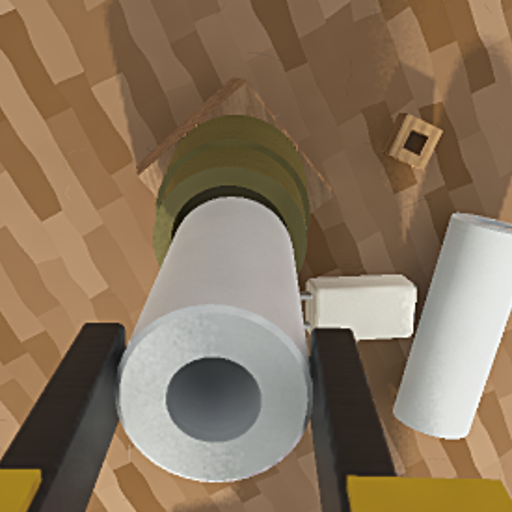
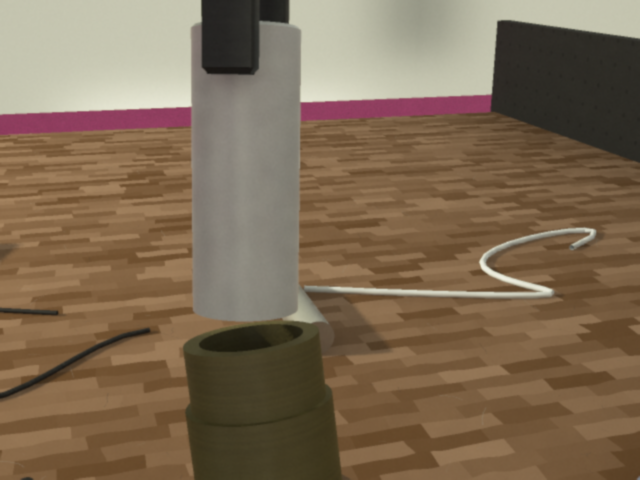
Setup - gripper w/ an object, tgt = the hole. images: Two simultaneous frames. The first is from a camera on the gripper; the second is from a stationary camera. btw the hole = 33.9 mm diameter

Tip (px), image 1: x=232, y=257
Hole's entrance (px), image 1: x=229, y=243
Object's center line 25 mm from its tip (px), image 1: x=228, y=285
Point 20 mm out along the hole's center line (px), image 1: x=226, y=271
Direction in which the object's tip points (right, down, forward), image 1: [0.01, -0.41, 0.91]
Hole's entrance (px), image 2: x=251, y=337
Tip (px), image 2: x=245, y=308
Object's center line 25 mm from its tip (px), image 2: x=245, y=231
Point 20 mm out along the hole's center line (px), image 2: x=243, y=276
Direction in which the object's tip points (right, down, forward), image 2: [-0.02, 0.99, 0.15]
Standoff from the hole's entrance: 1.0 cm
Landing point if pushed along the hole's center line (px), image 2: x=249, y=338
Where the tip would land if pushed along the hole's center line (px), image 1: x=233, y=244
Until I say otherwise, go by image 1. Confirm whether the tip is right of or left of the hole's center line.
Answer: Right
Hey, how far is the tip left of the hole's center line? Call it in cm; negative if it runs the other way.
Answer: -0.1
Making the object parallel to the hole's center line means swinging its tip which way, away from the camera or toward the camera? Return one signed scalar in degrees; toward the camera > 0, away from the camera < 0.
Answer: 7.4
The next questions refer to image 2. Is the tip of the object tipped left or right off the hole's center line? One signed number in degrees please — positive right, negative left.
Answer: -7.1
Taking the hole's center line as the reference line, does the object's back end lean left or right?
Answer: Right
